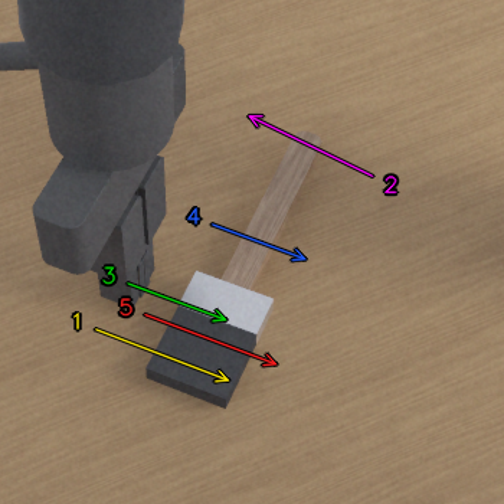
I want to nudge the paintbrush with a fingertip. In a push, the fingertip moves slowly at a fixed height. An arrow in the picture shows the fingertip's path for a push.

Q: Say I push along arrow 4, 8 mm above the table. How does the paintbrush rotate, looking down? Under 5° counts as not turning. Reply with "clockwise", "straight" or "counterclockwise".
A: clockwise
